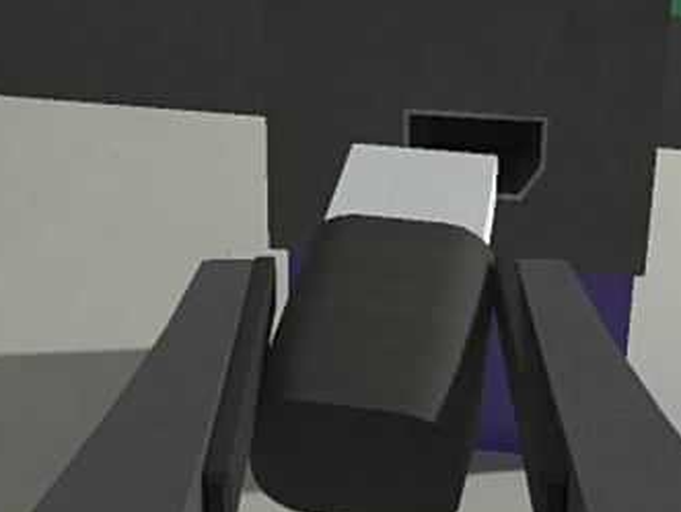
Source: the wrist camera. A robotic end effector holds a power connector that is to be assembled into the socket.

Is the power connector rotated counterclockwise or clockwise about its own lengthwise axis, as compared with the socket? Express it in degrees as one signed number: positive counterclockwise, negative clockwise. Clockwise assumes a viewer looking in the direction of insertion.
0.8
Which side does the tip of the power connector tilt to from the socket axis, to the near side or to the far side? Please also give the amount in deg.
8.6° to the near side
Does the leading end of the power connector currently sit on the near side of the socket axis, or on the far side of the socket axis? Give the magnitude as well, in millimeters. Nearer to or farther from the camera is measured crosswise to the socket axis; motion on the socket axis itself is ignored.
3.3 mm to the near side
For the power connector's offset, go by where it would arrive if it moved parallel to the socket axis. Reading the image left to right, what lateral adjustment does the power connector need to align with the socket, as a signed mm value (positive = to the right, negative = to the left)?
+4.8 mm
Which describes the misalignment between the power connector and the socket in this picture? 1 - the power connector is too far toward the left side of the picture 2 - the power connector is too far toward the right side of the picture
1
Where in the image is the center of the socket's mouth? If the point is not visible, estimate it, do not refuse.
(473, 155)
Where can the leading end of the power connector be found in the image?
(424, 184)
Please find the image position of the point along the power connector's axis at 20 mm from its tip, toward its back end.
(389, 322)
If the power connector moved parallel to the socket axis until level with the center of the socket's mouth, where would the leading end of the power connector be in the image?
(435, 123)
